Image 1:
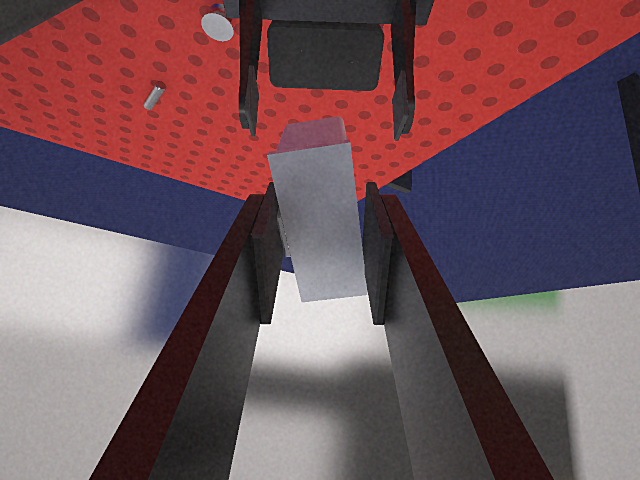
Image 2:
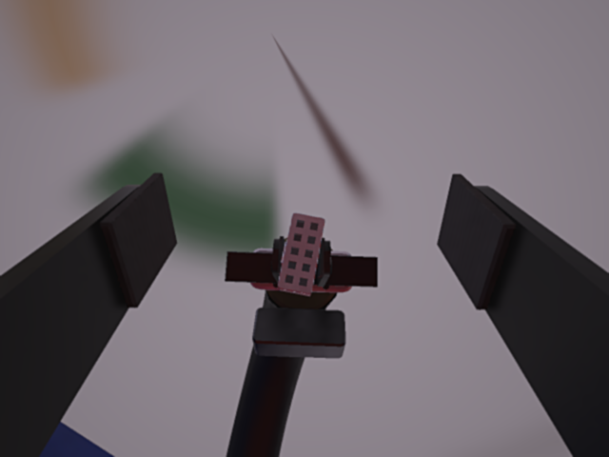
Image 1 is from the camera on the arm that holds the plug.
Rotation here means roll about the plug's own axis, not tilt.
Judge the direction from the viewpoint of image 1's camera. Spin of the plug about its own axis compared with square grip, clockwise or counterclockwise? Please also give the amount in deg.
9° counterclockwise

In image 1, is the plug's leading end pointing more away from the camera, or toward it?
Away

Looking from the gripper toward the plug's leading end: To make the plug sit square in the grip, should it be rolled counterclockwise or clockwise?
Clockwise
